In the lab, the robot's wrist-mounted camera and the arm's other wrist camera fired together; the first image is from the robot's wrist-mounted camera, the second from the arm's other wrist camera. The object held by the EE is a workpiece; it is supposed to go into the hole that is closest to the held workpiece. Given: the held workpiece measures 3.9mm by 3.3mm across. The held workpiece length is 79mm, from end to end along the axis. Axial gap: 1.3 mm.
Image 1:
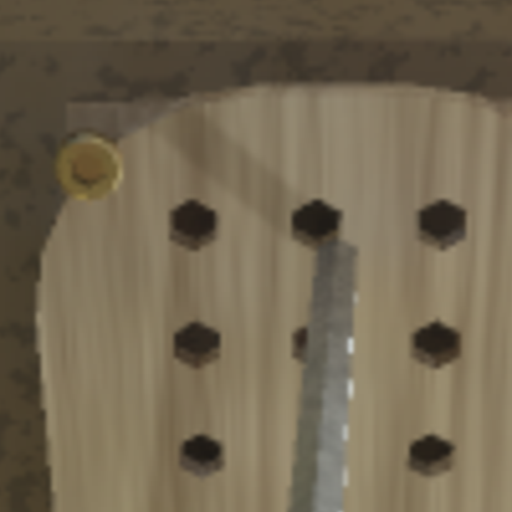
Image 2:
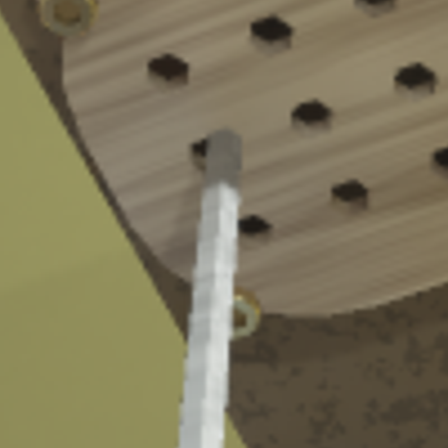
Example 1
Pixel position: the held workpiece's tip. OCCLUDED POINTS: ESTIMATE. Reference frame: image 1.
[336, 258]

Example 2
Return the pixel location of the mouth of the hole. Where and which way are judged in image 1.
[317, 225]

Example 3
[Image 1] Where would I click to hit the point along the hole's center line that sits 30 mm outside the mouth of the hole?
[316, 394]

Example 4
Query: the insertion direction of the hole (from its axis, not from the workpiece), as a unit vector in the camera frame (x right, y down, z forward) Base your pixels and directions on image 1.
[0.03, -0.57, 0.82]

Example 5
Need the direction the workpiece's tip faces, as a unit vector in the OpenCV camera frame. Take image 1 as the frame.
[0.07, -0.54, 0.84]

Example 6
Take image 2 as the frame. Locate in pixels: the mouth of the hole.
[210, 155]

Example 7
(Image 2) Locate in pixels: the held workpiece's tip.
[225, 141]

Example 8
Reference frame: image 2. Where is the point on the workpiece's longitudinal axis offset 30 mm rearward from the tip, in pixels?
[206, 364]

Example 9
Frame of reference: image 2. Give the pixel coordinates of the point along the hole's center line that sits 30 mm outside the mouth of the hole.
[193, 364]

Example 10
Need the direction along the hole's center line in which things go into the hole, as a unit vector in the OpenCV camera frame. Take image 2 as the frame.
[-0.01, -0.41, 0.91]

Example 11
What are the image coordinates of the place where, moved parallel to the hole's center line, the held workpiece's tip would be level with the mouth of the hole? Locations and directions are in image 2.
[225, 134]

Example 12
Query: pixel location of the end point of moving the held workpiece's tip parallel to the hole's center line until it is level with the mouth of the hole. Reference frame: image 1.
[336, 252]

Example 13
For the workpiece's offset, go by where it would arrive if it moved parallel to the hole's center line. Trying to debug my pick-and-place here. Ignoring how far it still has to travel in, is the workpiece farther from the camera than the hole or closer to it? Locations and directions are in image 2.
Closer

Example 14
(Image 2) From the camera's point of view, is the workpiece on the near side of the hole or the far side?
The near side.

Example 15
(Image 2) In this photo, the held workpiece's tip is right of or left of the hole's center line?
right

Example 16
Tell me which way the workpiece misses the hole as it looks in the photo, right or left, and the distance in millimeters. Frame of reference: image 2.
Right, 1.3 millimeters

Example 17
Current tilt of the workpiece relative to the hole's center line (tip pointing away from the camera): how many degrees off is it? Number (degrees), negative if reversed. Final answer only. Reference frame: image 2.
-2.8

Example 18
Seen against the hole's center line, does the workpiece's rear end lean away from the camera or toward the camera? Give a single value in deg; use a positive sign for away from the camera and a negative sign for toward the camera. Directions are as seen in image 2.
2.8

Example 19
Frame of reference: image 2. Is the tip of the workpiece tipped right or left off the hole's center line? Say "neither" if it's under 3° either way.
neither
